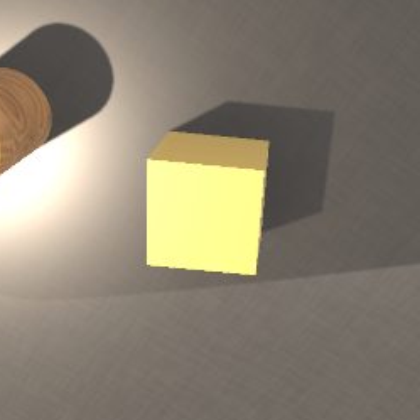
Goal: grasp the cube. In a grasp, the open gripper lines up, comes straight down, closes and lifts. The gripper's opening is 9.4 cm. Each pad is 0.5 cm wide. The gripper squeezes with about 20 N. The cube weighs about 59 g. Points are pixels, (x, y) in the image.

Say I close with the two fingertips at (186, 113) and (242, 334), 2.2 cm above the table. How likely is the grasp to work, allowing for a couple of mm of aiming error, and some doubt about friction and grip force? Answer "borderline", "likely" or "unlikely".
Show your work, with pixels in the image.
Way in: clear.
The fingers overlap it by 1.8 cm from their tips.
Width at the pads: 4.2 cm
Once gripped, the pads press on it about 10° from head-on.
Weight: about 59 g
Center of mass: (210, 200), 0.2 cm horizontally from the middle of where it's gripped
The pads can hold that.
Answer: likely
